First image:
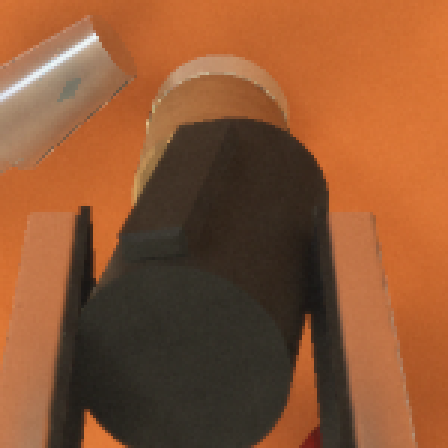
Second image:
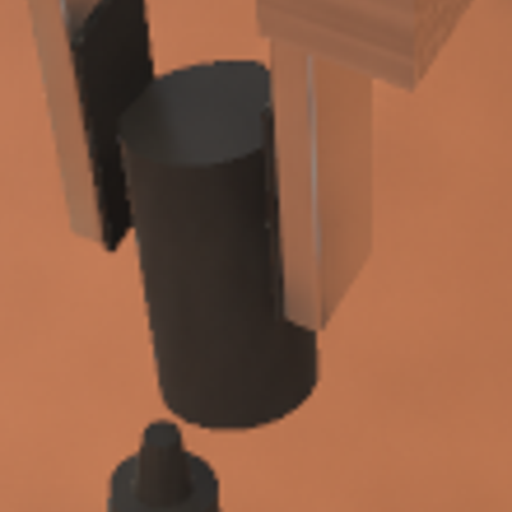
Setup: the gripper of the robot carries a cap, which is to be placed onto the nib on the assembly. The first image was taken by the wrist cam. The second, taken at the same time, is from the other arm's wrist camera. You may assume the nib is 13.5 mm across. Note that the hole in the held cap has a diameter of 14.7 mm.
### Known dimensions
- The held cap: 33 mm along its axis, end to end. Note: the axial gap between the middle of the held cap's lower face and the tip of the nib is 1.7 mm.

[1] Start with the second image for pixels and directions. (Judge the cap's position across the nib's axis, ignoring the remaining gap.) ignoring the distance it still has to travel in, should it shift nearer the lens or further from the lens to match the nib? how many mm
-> nearer the lens, 6.2 mm
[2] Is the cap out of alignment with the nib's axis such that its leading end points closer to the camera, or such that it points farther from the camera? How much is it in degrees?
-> 3° closer
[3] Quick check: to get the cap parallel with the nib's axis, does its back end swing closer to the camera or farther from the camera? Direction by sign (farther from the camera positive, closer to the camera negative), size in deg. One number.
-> -3
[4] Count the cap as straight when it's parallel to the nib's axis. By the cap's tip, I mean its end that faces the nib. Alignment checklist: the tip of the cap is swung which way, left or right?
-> right
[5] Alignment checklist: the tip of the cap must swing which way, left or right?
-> left
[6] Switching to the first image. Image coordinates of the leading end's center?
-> (242, 199)
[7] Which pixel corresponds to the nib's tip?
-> (201, 277)
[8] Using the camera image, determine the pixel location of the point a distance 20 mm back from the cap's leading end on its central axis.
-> (207, 290)
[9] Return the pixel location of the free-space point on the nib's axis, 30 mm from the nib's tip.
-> (181, 440)
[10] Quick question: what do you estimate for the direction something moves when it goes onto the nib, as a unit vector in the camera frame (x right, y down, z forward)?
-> [0.05, -0.32, 0.94]
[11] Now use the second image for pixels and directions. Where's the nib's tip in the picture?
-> (162, 433)
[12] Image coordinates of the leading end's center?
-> (239, 379)
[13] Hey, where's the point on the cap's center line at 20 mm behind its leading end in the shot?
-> (220, 224)
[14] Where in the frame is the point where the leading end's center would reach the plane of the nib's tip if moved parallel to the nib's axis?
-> (239, 391)
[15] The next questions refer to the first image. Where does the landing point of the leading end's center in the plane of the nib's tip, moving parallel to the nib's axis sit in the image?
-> (242, 192)
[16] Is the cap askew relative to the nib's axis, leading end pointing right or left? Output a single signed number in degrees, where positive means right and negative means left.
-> 7
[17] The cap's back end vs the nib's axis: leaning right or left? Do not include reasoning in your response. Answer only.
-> Left
